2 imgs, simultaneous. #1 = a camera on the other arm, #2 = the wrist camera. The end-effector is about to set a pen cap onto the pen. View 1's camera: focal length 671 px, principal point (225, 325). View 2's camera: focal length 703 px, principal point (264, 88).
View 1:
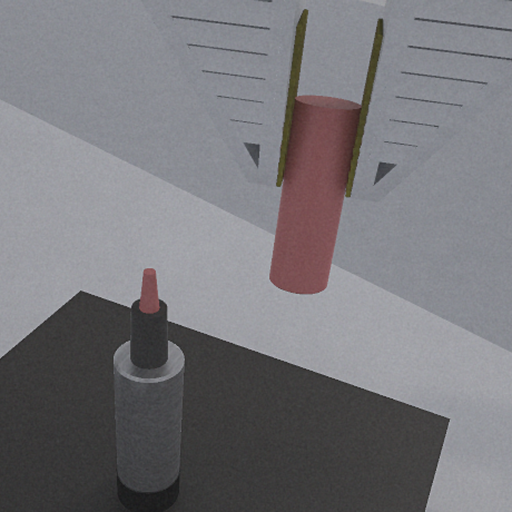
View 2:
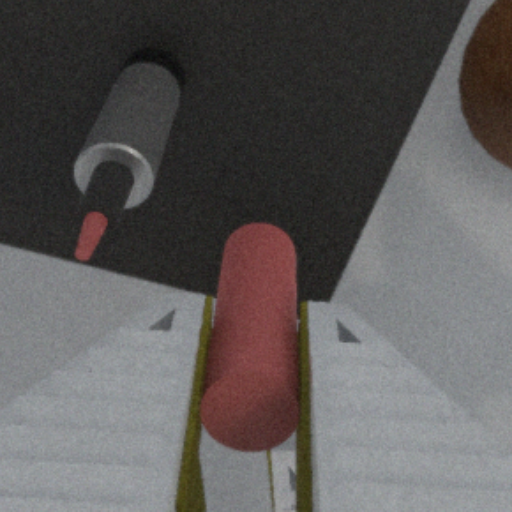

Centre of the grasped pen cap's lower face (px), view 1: (297, 282)
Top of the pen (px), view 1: (149, 271)
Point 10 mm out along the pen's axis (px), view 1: (149, 225)
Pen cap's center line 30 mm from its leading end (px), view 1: (324, 122)
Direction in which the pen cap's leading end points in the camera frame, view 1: [-0.10, 0.87, 0.48]
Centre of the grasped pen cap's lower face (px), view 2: (259, 253)
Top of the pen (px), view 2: (82, 254)
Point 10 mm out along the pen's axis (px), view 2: (64, 299)
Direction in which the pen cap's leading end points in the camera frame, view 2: [0.03, -0.31, 0.95]
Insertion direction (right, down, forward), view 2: [0.03, -0.45, 0.89]
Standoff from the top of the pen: 1 mm
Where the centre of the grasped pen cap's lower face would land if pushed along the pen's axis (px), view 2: (259, 249)
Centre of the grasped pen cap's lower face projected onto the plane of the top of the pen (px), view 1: (297, 286)

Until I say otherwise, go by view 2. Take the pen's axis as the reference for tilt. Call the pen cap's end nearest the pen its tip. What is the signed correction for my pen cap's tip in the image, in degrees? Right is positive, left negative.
-2°

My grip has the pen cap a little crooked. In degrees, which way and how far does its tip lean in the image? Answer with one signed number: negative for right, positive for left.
-2°

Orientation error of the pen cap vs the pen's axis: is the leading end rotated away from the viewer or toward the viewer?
Away

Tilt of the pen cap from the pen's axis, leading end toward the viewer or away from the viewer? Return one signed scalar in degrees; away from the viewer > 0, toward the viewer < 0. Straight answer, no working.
9

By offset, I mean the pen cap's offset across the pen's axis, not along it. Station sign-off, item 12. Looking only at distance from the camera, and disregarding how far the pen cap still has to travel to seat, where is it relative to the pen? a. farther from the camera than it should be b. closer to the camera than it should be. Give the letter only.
b

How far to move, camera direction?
9 mm away from the camera.
